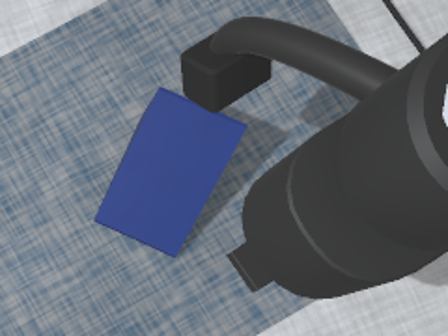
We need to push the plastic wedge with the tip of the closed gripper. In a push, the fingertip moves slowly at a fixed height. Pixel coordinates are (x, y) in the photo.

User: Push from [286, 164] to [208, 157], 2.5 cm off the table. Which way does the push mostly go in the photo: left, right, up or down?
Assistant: left

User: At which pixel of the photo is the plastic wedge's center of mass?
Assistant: [171, 162]

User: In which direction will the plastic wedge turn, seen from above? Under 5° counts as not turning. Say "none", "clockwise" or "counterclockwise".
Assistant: none
